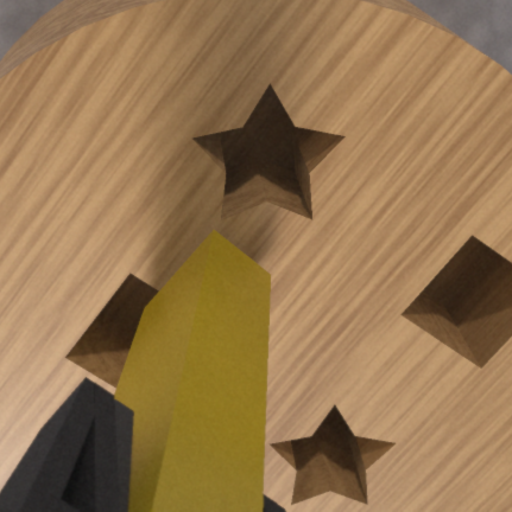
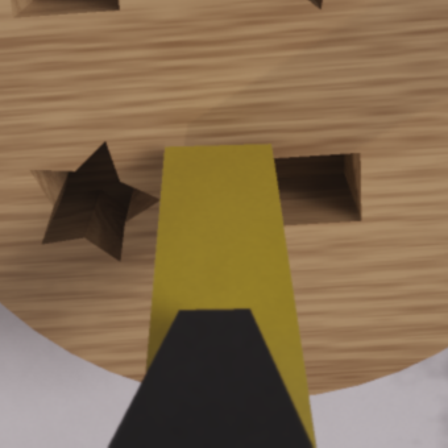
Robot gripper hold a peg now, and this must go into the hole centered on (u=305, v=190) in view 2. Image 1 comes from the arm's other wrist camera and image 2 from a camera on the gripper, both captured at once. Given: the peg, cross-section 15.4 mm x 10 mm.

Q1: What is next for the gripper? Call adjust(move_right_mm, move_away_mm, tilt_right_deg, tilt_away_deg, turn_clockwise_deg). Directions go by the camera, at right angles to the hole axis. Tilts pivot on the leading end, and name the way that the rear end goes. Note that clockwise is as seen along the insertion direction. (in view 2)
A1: adjust(12.6, 5.0, 0, -8, -3)
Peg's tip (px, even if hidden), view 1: (207, 288)
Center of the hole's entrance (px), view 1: (129, 336)
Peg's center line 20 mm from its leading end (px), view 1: (194, 354)
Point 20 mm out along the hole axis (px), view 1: (122, 418)
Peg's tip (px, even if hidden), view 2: (218, 171)
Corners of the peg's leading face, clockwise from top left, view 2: (172, 149), (263, 147), (263, 193), (175, 195)
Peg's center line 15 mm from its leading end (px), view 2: (220, 228)
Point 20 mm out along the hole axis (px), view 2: (320, 253)
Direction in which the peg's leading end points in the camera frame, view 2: [-0.01, -0.46, 0.89]
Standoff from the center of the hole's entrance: 1 mm
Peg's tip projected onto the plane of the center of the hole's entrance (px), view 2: (218, 169)
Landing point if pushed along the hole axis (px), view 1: (207, 285)
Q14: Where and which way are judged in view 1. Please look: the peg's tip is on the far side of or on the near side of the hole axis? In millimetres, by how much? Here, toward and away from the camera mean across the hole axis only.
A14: 8 mm to the near side
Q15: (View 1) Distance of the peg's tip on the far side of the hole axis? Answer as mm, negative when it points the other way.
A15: -8
